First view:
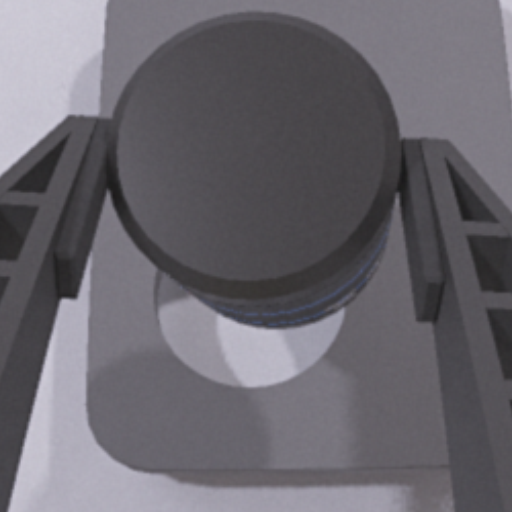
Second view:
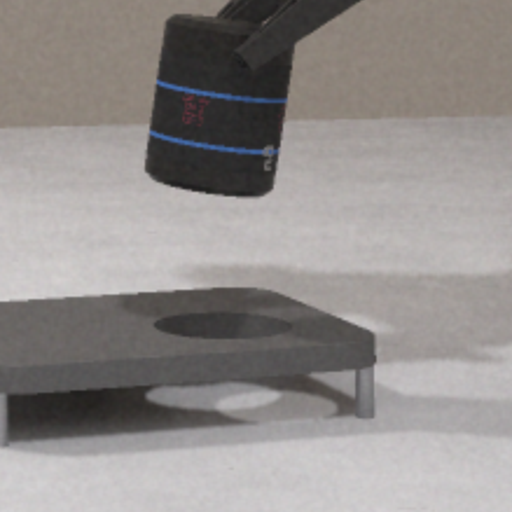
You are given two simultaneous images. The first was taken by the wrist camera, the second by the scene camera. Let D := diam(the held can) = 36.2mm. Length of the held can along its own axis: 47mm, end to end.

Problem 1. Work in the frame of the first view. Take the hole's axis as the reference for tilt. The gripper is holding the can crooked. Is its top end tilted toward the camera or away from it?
toward
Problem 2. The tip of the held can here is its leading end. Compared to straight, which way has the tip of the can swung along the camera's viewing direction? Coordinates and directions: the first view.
Away from the camera
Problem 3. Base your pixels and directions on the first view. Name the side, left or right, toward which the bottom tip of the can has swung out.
right
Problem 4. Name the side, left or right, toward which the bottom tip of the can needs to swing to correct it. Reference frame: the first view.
left
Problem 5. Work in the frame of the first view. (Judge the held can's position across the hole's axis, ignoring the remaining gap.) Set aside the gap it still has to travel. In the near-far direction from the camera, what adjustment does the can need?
Move it nearer the camera.
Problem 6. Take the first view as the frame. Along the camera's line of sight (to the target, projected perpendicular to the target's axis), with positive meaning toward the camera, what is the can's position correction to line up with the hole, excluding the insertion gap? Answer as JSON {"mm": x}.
{"mm": 1}
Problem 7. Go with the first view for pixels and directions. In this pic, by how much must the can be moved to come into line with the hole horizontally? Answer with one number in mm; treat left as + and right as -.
+6 mm
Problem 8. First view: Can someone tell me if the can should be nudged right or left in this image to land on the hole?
It should be nudged left.
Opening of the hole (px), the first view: [249, 291]
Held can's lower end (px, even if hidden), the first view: [277, 219]
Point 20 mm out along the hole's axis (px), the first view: [246, 262]
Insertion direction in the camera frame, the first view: [0.02, 0.32, 0.95]
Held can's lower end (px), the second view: [207, 185]
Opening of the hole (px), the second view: [222, 325]
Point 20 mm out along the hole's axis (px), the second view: [221, 254]
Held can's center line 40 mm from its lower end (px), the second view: [228, 45]
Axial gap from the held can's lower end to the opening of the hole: 39 mm
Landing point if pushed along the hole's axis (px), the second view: [209, 322]
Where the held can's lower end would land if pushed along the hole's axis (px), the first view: [278, 283]
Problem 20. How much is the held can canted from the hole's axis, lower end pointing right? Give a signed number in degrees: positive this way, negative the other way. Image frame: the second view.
-9
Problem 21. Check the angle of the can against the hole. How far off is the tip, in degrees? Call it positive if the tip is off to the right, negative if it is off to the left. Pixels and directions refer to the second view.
-9°
